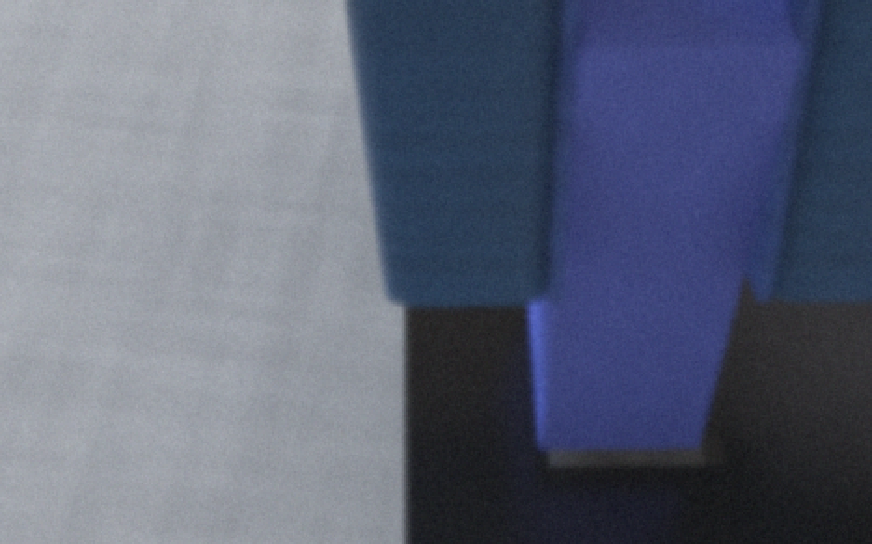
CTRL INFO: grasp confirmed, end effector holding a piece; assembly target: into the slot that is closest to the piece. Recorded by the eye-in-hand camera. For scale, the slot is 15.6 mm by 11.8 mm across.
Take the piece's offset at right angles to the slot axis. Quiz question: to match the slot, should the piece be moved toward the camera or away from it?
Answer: Away from it
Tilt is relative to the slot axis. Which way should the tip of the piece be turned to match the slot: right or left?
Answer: Left
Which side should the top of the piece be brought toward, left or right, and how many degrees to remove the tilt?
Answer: Right, 2°
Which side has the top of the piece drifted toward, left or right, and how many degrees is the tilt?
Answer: Left, 2°
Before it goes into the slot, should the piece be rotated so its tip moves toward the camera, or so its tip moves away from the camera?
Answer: It should be rotated so its tip moves away from the camera.
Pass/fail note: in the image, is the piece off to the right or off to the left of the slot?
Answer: Off to the left
